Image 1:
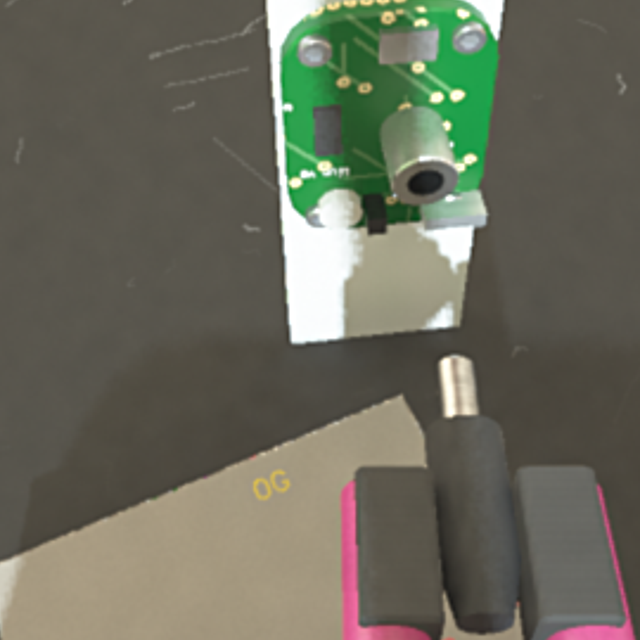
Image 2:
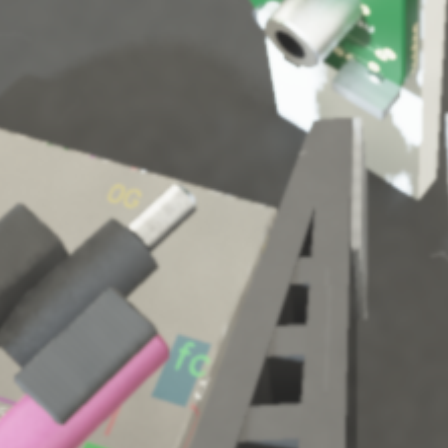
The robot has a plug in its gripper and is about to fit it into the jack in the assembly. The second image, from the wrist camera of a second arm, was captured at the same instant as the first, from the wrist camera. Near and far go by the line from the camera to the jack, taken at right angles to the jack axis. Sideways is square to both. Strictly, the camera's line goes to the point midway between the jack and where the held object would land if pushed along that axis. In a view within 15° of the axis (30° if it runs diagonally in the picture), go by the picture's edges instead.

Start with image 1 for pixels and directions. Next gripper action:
Swing the plug's back end 6.3° to the right, pivoting on its tip. Shift the plug 2.6 mm to the right and 9.3 mm toward the viewer. Then push it straight in.
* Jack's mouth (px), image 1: x=425, y=182
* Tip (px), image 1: x=454, y=363
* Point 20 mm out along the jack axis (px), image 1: x=453, y=285
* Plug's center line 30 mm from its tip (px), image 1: x=480, y=582
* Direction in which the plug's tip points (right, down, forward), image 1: [0.00, -0.66, 0.75]
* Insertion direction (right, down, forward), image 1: [-0.11, -0.66, 0.75]
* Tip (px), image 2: x=187, y=194
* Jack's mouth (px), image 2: x=290, y=44
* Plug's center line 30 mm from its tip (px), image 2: x=35, y=333
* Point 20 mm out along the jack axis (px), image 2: x=208, y=135
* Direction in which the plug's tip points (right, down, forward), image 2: [0.65, -0.65, 0.39]
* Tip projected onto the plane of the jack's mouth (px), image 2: x=292, y=76
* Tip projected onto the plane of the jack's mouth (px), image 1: x=419, y=223
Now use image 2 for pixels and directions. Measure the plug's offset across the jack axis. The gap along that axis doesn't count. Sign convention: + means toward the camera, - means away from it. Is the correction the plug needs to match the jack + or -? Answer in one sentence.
The correction is +.
